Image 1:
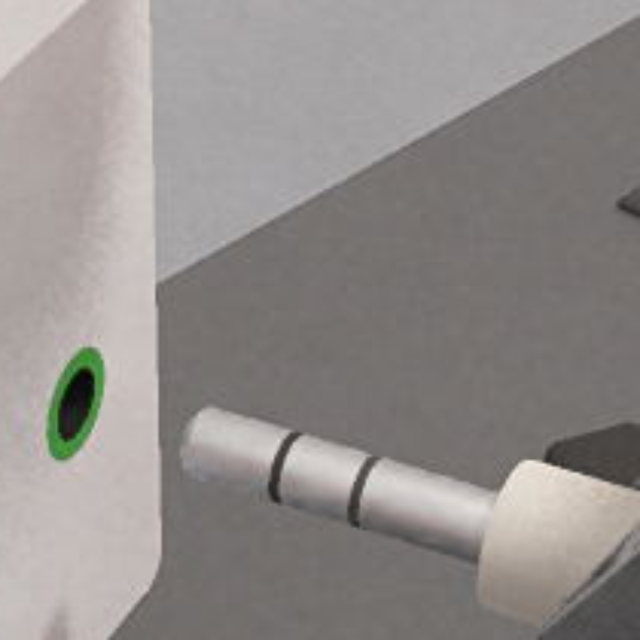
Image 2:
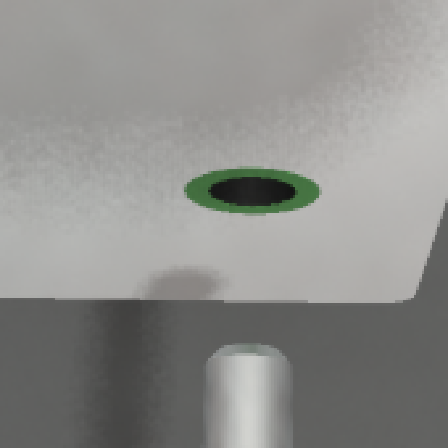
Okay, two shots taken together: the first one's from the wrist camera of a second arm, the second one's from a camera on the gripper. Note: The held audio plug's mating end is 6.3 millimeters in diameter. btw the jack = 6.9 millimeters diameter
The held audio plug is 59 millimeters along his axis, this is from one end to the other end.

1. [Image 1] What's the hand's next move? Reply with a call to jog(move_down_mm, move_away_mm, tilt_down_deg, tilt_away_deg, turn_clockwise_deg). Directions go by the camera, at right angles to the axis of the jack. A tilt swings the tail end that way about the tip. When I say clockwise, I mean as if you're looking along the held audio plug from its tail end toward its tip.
jog(0.0, 0.2, 0, 0, 0)

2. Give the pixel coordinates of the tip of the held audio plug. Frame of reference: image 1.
(192, 438)

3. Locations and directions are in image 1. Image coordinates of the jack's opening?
(75, 404)

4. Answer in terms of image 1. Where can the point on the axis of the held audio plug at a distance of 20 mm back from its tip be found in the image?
(400, 502)

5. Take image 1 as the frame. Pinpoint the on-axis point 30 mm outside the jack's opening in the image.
(385, 496)

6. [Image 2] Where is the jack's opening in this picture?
(252, 191)

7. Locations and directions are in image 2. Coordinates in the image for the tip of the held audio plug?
(248, 351)

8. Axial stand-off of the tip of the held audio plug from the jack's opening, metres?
0.0116 m

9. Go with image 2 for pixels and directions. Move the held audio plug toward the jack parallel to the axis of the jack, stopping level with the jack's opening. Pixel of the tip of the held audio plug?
(250, 191)

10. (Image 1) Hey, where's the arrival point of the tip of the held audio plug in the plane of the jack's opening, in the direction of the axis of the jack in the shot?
(74, 404)
